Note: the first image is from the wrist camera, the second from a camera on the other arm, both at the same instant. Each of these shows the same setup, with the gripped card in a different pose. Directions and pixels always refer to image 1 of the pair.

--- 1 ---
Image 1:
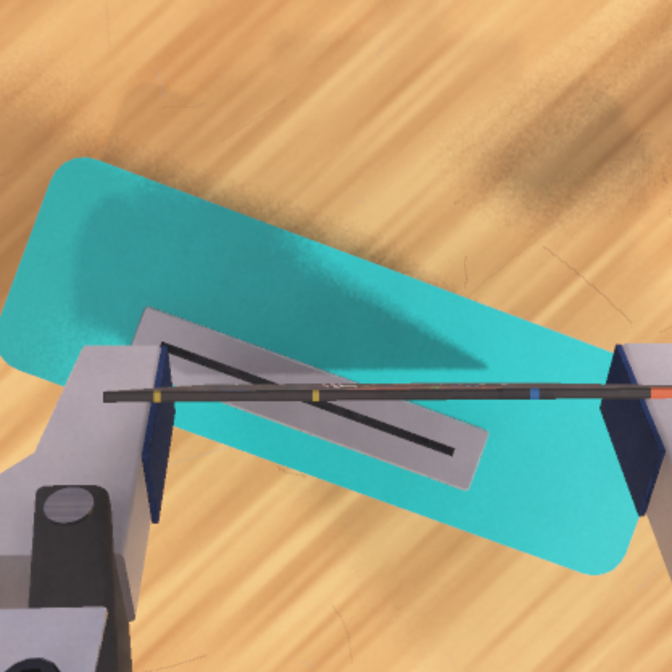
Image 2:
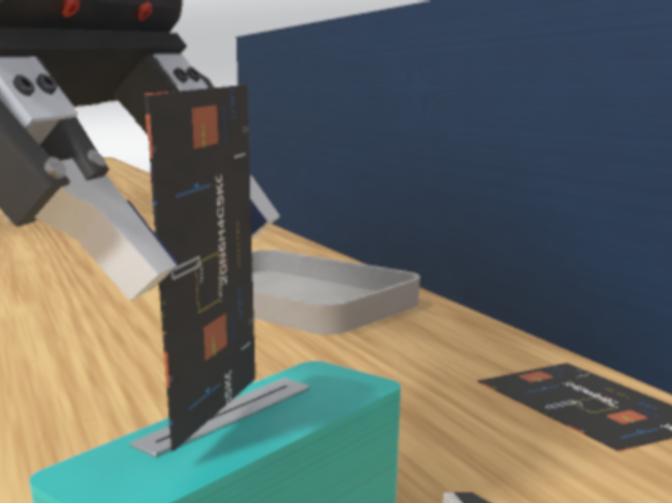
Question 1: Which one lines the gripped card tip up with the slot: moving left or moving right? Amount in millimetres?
10 mm left

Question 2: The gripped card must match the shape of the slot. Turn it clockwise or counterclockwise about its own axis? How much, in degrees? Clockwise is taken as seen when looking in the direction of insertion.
20.5 degrees clockwise

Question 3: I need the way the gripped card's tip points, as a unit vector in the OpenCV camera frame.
[-0.06, -0.01, 1.00]

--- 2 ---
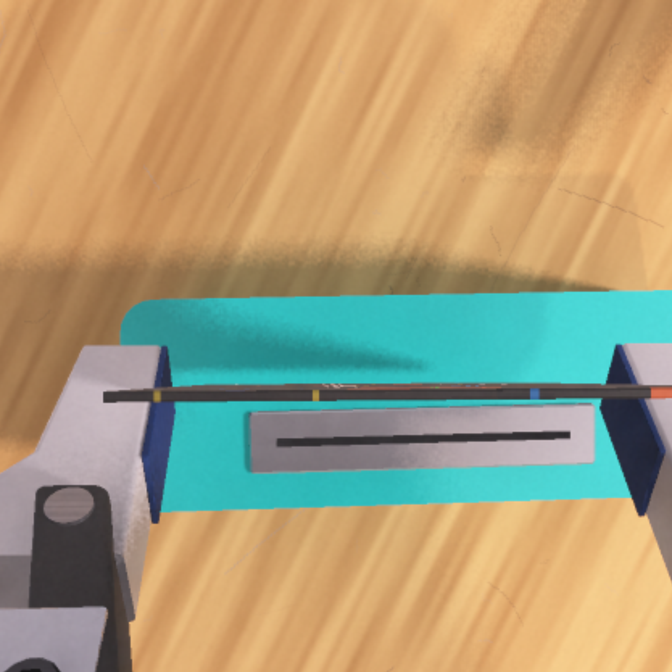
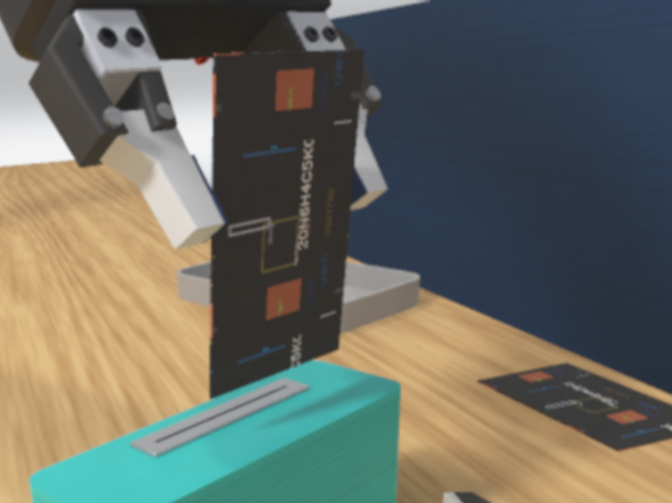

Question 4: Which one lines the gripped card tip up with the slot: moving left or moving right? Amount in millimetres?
11 mm right

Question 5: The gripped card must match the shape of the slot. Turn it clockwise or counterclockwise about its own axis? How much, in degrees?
1.0 degrees counterclockwise

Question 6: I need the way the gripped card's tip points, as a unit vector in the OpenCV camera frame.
[-0.06, -0.01, 1.00]

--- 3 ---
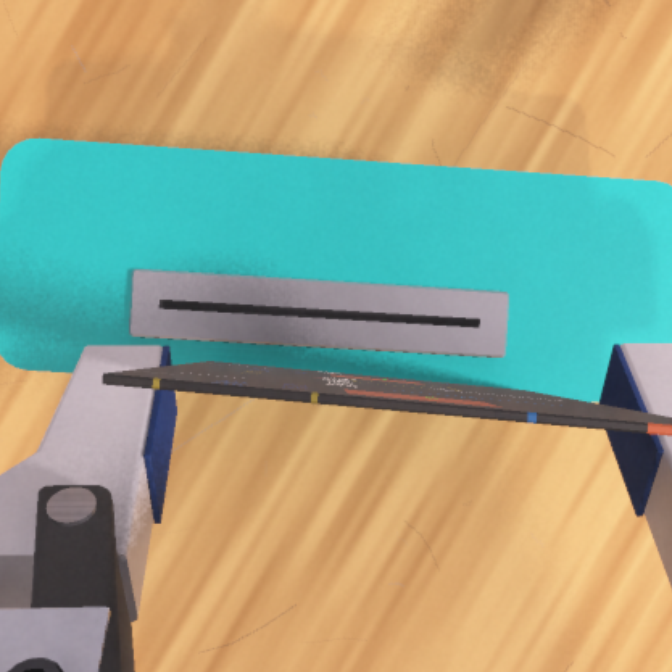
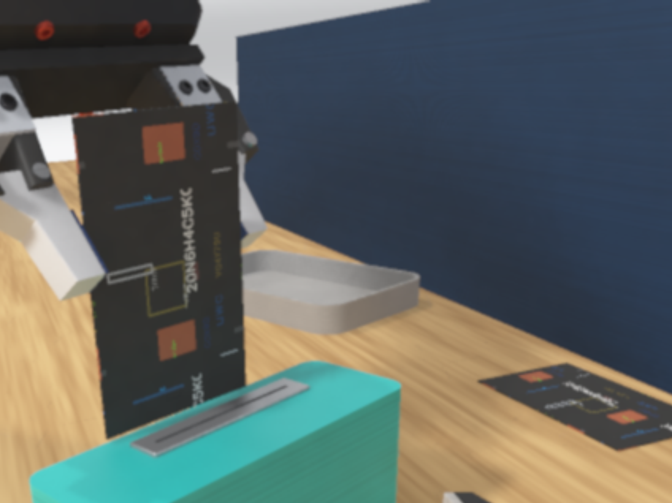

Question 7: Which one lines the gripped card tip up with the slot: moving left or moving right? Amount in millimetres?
8 mm left

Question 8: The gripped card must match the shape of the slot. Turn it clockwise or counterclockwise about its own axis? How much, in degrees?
2.0 degrees counterclockwise

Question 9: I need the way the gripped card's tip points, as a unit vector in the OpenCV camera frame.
[-0.05, -0.04, 1.00]

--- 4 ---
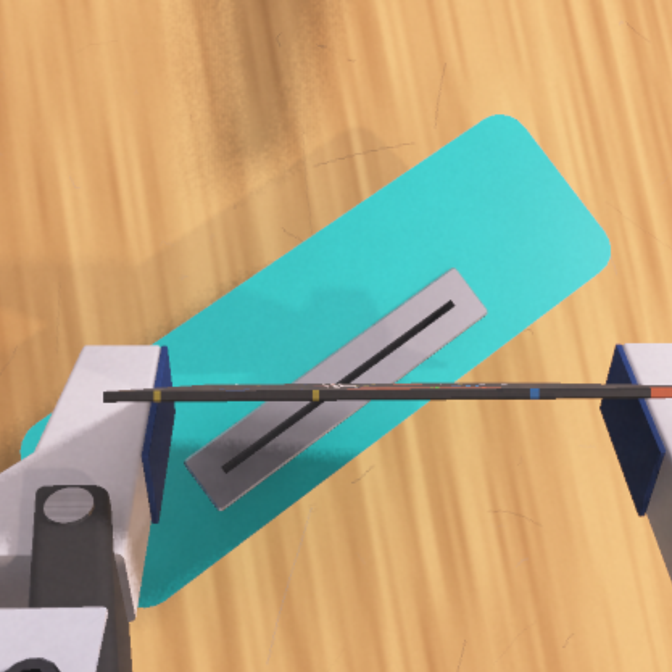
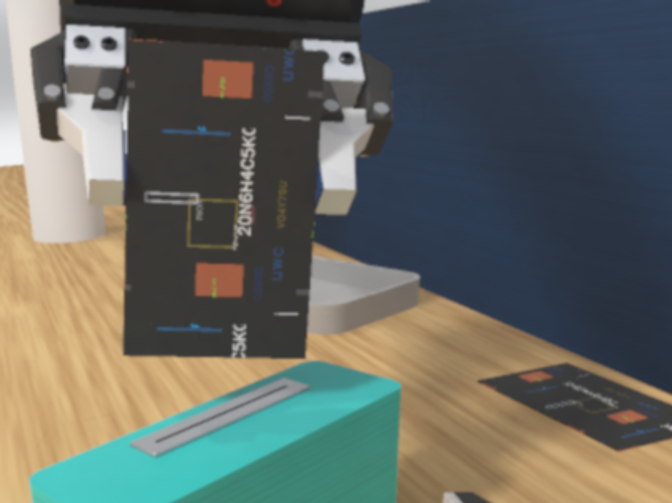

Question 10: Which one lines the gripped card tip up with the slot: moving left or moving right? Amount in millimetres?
2 mm left

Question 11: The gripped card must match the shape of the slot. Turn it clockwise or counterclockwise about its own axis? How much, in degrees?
35.9 degrees counterclockwise

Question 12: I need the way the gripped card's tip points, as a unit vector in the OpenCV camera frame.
[-0.06, -0.01, 1.00]
